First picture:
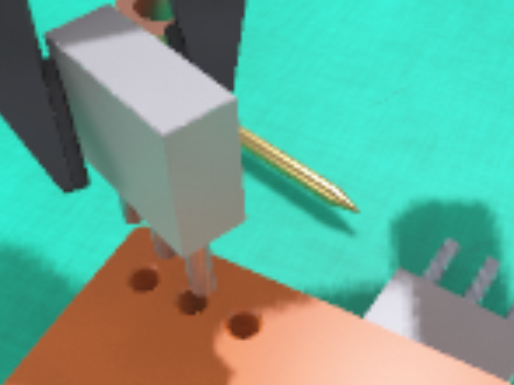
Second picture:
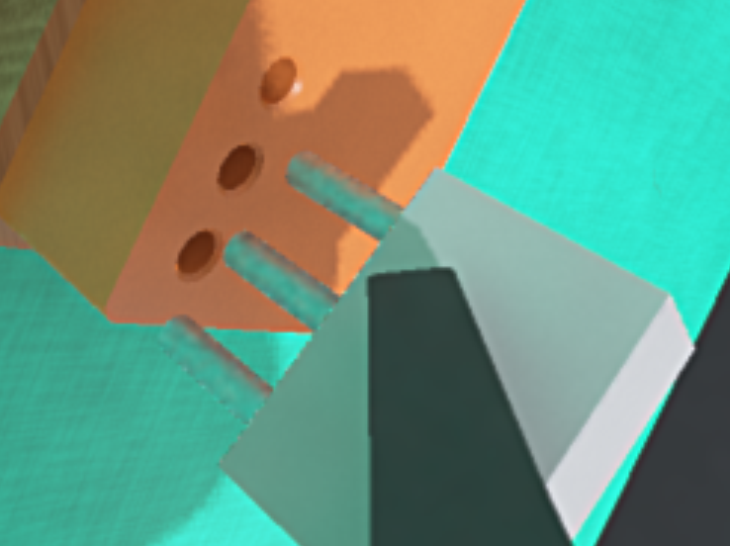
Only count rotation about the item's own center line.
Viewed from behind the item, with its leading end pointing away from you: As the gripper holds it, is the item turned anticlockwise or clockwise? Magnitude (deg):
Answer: 22° anticlockwise

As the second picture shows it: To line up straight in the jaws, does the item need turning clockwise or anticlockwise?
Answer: clockwise

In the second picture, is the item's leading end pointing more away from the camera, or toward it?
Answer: away

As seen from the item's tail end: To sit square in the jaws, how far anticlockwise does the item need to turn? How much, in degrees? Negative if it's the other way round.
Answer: -22
